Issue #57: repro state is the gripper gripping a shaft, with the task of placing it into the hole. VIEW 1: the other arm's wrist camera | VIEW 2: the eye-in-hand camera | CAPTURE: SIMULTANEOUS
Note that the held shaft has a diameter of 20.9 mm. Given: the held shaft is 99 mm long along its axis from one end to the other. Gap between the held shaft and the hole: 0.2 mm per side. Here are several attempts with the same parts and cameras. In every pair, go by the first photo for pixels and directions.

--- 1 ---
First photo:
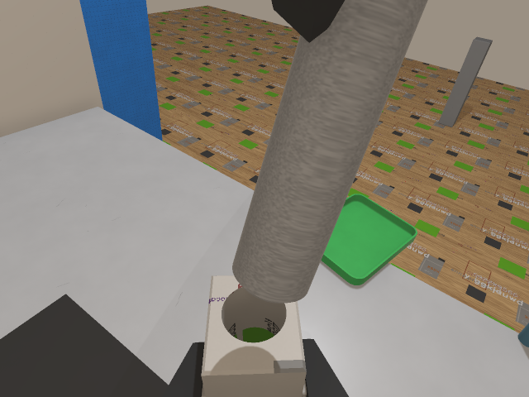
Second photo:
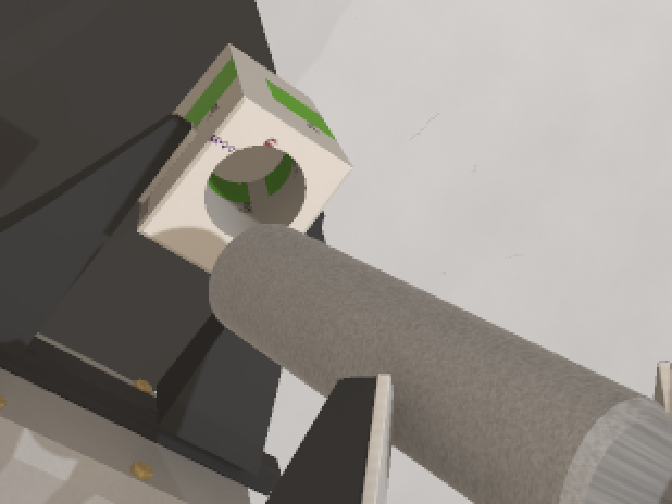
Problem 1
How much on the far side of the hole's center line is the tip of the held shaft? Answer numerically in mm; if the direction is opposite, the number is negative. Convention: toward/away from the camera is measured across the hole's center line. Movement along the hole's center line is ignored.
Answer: -7.5
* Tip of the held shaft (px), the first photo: x=268, y=280
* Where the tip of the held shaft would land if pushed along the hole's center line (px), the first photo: x=267, y=333
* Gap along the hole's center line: 26.1 mm

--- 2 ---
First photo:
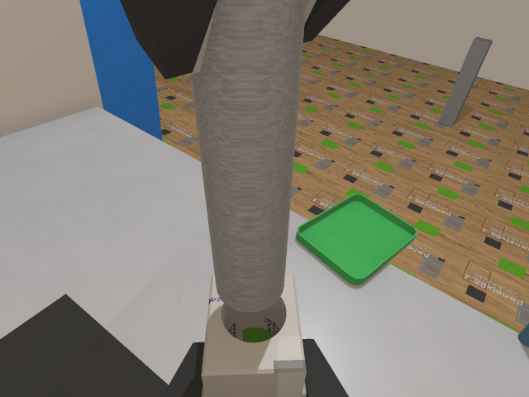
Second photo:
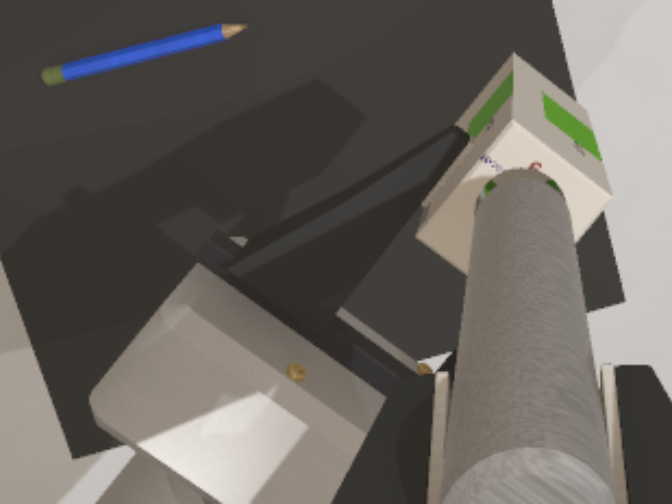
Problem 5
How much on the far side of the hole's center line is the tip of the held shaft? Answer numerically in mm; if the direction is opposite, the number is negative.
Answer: 1.8
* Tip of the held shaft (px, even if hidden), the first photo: x=250, y=286
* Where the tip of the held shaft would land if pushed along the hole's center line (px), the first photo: x=250, y=306
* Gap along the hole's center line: 11.2 mm
